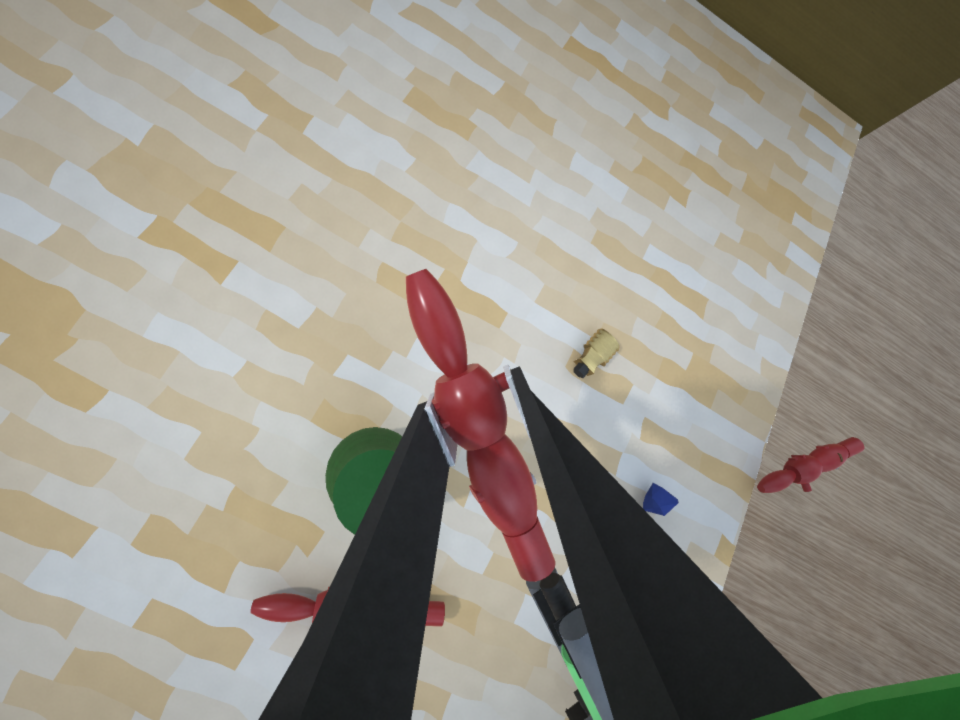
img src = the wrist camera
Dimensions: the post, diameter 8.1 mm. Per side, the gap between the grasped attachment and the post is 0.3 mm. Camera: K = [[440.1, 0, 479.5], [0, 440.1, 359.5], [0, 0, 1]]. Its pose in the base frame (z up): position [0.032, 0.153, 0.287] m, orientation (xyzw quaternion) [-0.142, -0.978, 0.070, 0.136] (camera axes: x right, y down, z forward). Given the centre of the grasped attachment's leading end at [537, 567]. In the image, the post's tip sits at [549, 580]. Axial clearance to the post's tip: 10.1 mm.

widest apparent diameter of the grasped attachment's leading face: 38 px
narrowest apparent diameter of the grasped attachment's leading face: 25 px
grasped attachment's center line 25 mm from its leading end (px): [511, 504]
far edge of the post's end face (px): [546, 574]
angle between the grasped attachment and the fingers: 90°
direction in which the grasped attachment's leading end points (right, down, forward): [0.36, 0.91, 0.19]
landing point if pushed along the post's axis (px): [548, 590]
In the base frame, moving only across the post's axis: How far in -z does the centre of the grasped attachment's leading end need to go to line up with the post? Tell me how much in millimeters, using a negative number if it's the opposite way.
3
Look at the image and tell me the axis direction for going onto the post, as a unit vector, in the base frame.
[-0.21, 0.93, -0.30]
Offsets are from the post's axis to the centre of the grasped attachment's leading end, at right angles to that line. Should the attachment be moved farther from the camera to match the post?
Yes
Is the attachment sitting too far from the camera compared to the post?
No
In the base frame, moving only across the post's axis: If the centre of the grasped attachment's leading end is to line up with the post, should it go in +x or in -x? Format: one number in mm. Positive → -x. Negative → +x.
2
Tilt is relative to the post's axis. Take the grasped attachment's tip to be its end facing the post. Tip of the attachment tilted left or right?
Left
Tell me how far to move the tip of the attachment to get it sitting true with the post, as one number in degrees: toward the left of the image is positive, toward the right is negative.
-3°
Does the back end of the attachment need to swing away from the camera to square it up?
No
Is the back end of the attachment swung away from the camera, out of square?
Yes
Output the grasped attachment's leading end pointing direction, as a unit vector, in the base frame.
[-0.15, 0.96, -0.25]
